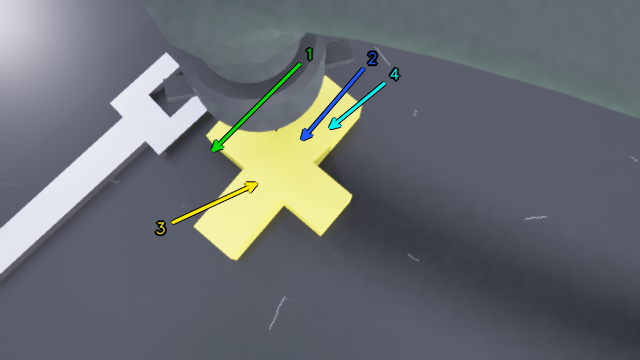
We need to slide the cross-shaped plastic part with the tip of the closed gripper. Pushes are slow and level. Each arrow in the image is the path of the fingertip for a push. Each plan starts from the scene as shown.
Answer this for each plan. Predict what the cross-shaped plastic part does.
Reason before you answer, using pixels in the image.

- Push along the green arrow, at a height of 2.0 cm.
Center of mass: [280, 169]
Path: [299, 64] to [213, 149]
Looking along the push, its line passes 3.9 cm right of the center of mass.
Pushing on the right turns it counterclockwise.
Answer: It slides, and turns counterclockwise by about 35° (seen from above).

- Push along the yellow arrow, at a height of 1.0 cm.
Center of mass: [280, 169]
Path: [173, 222] to [255, 184]
Looking along the push, its line passes 0.1 cm right of the center of mass.
The fingertip meets that side 65° from head-on, so it slides along it, and the force ends up right of the center of mass.
That turns it counterclockwise.
Answer: It slides, and turns counterclockwise by about 10° (seen from above).
